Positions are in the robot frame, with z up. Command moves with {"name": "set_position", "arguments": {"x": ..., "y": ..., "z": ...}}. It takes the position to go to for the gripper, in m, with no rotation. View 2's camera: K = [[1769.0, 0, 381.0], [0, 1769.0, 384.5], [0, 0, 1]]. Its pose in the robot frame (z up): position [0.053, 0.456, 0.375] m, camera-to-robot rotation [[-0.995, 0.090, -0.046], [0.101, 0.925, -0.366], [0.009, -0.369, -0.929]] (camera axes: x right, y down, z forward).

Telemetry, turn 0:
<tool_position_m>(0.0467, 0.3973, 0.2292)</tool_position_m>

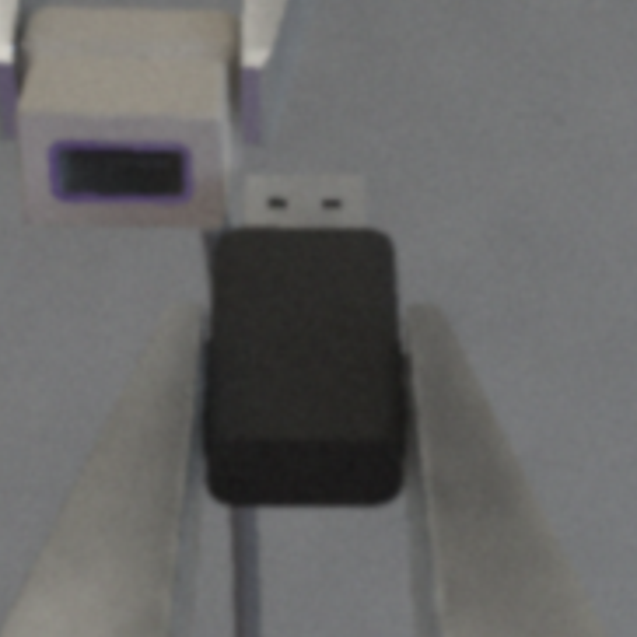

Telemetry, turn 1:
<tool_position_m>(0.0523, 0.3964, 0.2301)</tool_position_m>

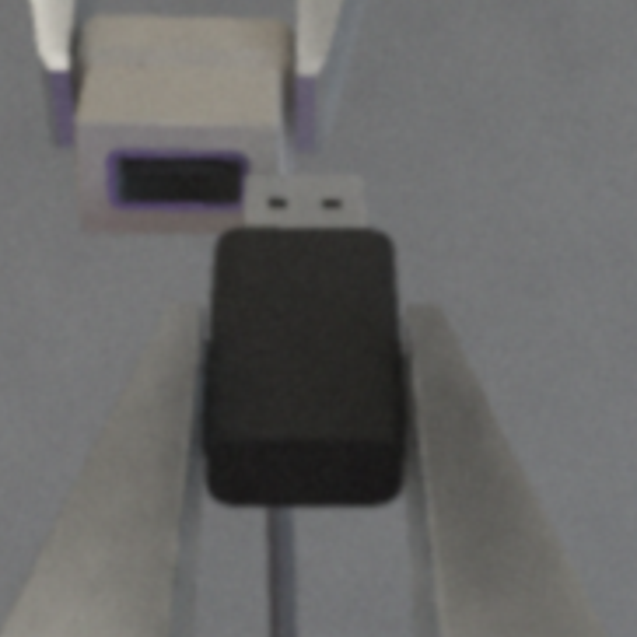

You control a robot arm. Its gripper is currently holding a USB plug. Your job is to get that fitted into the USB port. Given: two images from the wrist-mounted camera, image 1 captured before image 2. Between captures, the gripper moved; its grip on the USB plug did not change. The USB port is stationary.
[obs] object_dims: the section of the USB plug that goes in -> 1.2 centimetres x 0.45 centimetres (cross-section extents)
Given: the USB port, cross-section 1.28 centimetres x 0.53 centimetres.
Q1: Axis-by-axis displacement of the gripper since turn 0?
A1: (0.0056, -0.0009, 0.0009)

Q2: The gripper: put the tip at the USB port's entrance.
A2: {"name": "set_position", "arguments": {"x": 0.0650, "y": 0.3938, "z": 0.2302}}
